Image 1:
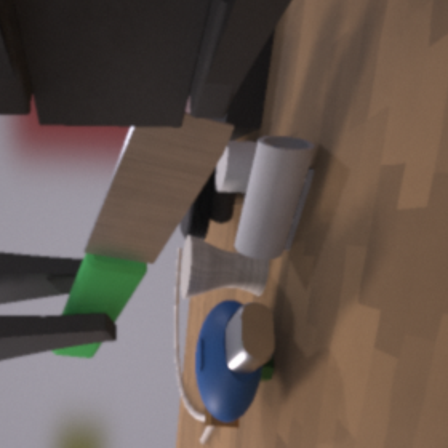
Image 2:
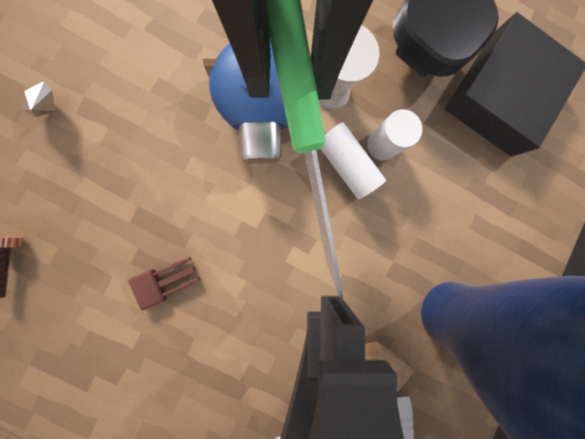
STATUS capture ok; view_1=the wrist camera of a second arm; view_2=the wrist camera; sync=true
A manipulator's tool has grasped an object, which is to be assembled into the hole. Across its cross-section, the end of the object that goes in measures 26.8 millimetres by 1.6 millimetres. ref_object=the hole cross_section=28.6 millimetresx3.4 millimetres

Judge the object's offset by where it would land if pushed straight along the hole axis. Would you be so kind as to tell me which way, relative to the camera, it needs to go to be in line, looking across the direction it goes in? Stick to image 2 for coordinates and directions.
Toward the camera
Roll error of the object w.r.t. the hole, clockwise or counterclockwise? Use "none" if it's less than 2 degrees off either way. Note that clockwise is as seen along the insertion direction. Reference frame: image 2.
none
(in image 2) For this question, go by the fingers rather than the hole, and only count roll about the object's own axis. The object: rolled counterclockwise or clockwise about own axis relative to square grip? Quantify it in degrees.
Counterclockwise, 2.0 degrees
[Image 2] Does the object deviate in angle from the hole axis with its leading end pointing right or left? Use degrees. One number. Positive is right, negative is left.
10.2
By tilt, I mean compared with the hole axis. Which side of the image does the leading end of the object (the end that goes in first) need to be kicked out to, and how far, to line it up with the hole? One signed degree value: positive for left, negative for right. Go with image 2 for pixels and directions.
10.2°
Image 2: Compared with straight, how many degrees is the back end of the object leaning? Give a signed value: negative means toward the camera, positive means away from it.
-19.0°
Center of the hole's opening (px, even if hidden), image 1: [110, 112]
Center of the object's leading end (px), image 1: [192, 114]
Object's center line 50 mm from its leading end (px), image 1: [128, 239]
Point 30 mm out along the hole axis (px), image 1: [109, 183]
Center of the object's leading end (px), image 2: [335, 285]
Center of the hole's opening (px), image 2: [339, 308]
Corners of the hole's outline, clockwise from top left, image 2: [328, 297], [336, 297], [354, 323], [343, 323]
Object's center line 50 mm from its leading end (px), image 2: [314, 176]
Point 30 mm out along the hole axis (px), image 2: [340, 227]
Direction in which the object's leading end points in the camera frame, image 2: [0.22, 0.94, 0.25]
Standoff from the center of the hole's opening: 3.6 mm
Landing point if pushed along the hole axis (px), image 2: [335, 293]
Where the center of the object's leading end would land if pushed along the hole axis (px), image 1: [195, 104]
